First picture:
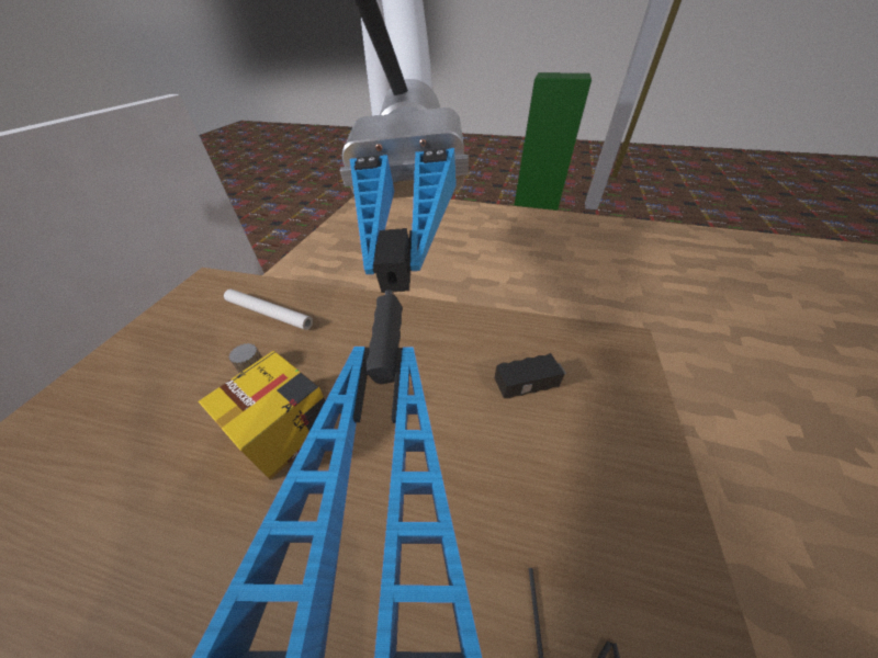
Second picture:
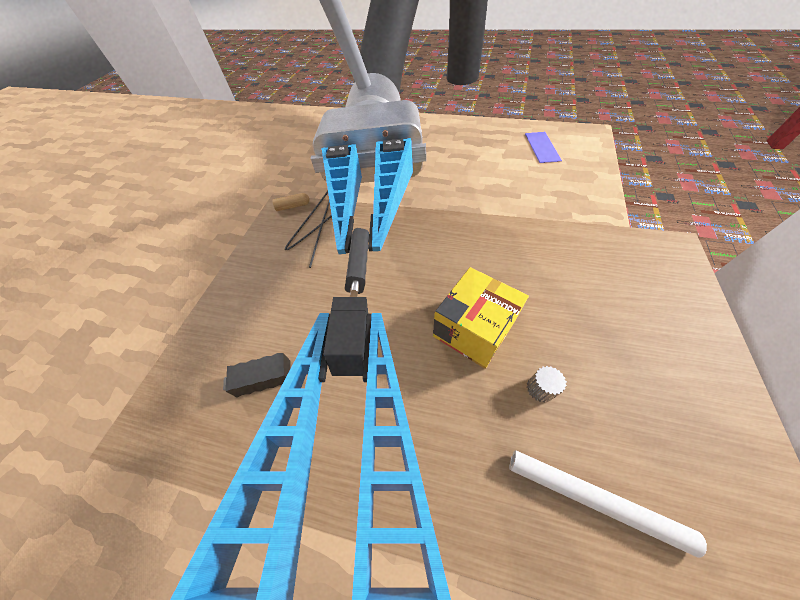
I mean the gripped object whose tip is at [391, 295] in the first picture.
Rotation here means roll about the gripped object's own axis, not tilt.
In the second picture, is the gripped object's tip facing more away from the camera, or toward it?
toward

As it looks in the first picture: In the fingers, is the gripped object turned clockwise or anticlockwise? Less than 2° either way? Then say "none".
anticlockwise

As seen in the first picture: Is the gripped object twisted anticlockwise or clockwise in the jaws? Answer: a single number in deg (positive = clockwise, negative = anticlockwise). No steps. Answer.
-19

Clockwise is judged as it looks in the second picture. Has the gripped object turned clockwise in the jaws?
yes
